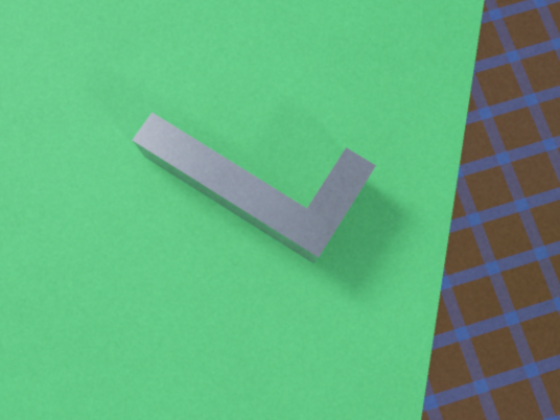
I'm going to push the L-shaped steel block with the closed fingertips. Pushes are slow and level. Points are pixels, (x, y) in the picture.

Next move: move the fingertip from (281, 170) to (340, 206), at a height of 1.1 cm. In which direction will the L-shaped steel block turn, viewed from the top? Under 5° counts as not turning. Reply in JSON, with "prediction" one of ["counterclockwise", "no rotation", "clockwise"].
{"prediction": "clockwise"}
